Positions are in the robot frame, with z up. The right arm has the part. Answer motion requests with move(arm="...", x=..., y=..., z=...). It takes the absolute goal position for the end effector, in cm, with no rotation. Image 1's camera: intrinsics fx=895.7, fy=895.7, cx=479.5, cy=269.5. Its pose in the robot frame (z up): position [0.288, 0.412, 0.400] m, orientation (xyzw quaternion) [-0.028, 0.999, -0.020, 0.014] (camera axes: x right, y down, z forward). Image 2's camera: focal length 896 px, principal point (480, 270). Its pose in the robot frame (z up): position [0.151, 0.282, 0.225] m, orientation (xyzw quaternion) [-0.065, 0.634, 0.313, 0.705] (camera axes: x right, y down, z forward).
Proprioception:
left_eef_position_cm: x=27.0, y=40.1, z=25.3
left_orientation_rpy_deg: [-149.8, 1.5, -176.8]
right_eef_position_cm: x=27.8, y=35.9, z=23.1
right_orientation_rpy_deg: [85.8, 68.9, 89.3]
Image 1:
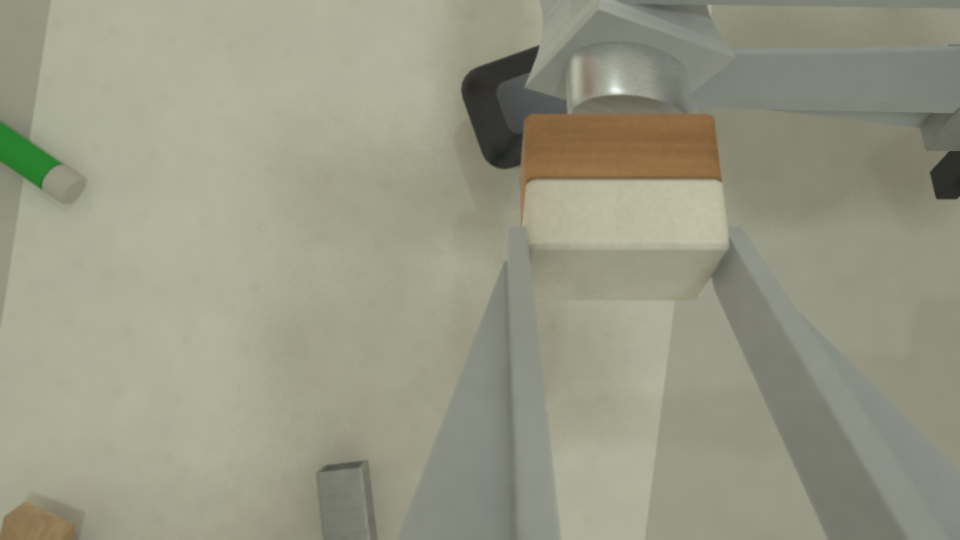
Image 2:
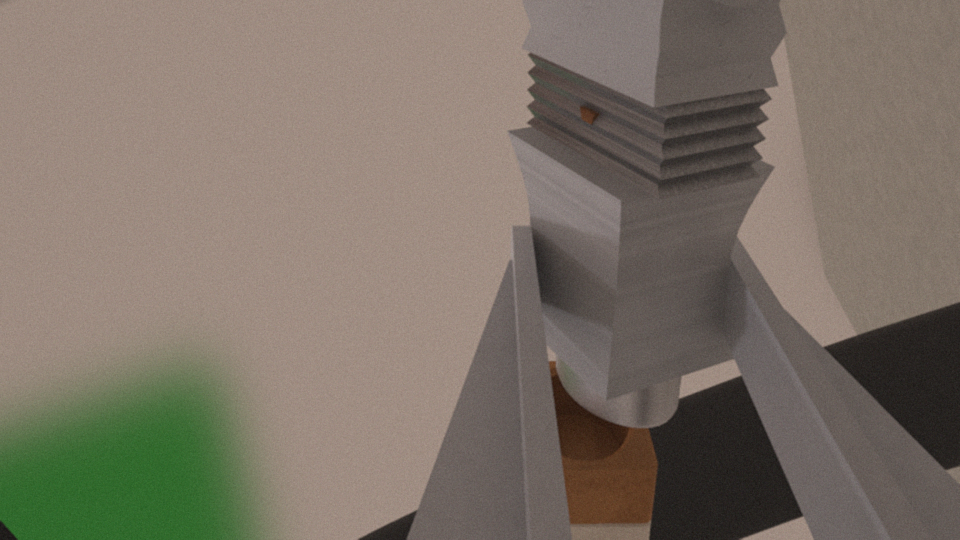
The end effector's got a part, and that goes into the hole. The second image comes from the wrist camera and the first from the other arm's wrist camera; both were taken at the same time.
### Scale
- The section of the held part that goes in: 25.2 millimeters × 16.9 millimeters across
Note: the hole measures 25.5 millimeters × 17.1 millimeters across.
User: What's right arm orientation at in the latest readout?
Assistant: [85.8, 68.9, 89.3]
